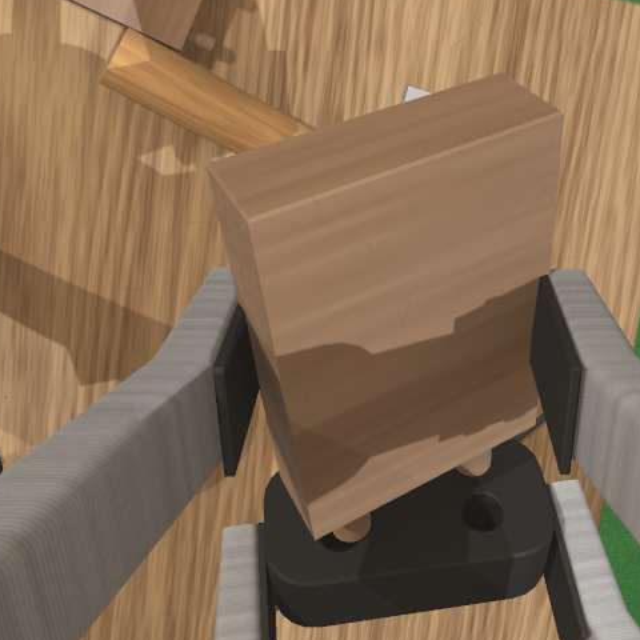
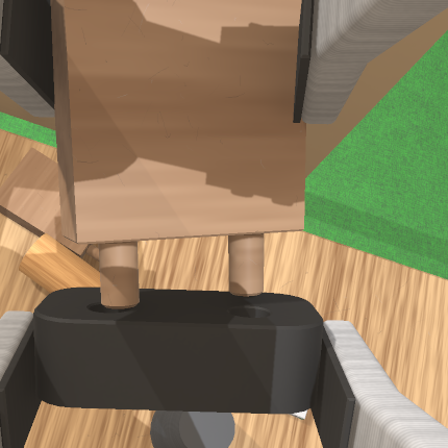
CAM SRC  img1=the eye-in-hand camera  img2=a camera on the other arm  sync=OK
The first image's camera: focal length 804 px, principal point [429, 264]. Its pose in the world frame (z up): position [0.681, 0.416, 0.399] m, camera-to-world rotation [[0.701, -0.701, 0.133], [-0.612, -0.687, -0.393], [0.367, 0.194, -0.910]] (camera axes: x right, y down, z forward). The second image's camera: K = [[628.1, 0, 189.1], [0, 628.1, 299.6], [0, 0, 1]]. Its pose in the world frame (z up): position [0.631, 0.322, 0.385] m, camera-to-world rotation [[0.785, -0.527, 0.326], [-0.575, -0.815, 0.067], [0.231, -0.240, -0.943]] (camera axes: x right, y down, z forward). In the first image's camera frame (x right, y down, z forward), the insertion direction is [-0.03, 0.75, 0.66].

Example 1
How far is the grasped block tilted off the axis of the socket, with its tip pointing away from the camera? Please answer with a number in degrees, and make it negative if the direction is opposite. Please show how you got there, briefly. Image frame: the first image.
Tip at [414, 493]
50 mm back along its center line: [401, 291]
If it were straight, that would be at [420, 298]
The difference has a component of 6.7 px further from the camera
At about 4.8 px/mm, that's 6.7 / 4.8 = 1.4 mm
Its back end leans asin(1.4 / 50) = 2° that way, so its tip points nearer to the camera
Answer: -2
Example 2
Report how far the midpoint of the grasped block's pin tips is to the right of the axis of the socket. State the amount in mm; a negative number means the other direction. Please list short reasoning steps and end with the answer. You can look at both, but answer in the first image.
Tip at [414, 493], socket at [412, 520]
Gap along the axis ≈ 0.7 mm
Pushed straight in, it lands at [413, 495]
Its miss has a component of 0.8 px to the right
Scale that way ≈ 5.47 px/mm
Offset = 0.8 / 5.47 = 0.1 mm
Answer: 0.1
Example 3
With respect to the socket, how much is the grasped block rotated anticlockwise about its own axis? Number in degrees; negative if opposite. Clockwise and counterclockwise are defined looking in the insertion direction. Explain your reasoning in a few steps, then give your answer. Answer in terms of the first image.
Across its tip, its midline runs from [334, 535] to [487, 455]
Matched to the socket, that would run from [326, 507] to [499, 480]
So it's rolled about 21° anticlockwise
Answer: 21
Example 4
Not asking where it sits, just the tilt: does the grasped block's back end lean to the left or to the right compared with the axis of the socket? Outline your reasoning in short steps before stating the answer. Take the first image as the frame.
Tip at [414, 493]
50 mm back along its center line: [401, 291]
If it were straight, that would be at [420, 298]
The difference has a component of 19.9 px to the left
At about 6.94 px/mm, that's 19.9 / 6.94 = 2.9 mm
Its back end leans asin(2.9 / 50) = 3° that way, so its tip points to the right
Answer: Left
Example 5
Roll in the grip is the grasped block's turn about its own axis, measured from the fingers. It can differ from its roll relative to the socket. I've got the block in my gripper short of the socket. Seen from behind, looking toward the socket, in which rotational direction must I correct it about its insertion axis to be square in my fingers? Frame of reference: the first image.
Clockwise
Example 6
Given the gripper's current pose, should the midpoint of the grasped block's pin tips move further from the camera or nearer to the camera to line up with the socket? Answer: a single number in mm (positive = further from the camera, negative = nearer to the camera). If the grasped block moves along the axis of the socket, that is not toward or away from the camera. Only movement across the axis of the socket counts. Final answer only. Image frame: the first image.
-5.1
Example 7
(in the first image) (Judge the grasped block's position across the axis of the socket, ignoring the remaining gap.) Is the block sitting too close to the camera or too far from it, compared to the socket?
Too far
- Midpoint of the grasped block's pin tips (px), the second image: [185, 299]
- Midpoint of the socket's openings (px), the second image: [179, 309]
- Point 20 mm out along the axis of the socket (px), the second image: [183, 199]
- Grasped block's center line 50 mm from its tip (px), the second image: [180, 20]
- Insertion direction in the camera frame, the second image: [-0.03, 0.97, 0.24]
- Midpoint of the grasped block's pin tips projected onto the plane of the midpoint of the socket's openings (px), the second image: [185, 302]
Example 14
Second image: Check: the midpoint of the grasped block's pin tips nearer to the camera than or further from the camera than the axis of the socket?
Further
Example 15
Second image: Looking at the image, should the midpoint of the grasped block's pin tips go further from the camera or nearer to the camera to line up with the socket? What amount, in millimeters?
Nearer, 5.0 mm
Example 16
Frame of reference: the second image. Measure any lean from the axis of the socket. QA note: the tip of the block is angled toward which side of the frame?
Right
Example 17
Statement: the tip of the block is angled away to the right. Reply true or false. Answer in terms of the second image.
true
